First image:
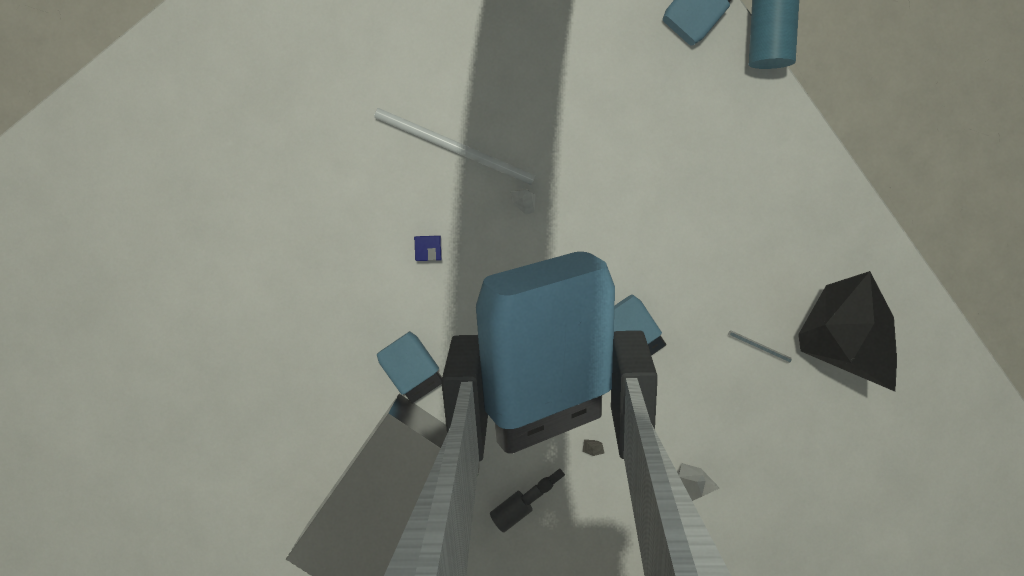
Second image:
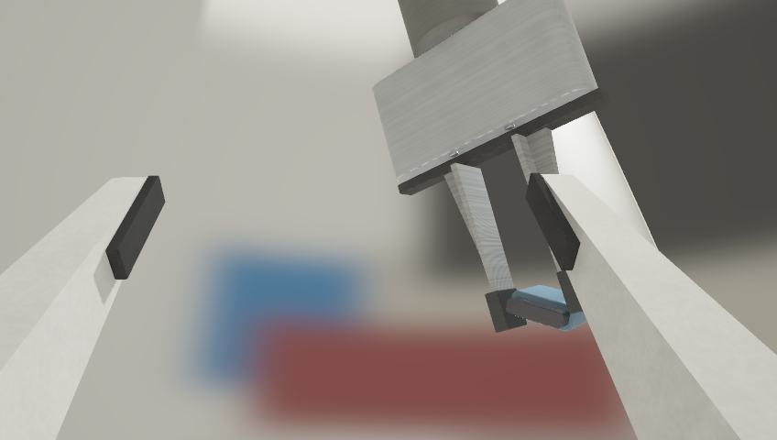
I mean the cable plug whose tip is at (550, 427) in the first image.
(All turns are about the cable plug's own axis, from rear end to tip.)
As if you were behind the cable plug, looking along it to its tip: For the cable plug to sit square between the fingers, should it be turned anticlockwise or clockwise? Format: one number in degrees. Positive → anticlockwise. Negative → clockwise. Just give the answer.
-30

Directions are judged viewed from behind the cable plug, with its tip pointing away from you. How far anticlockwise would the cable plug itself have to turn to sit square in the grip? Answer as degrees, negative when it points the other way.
-30
